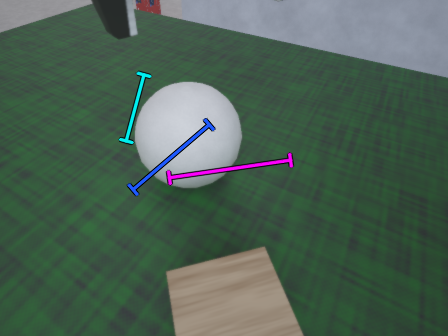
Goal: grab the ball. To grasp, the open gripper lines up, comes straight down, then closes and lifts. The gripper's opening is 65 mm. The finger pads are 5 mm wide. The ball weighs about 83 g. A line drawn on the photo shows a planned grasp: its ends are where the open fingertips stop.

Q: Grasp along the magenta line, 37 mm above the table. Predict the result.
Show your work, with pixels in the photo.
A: Open fingertips: [169, 177] and [290, 160]
Way in: clear.
Between the pads: nothing. They close 3 mm to the side of it.
Answer: The fingers miss it, and close on air.
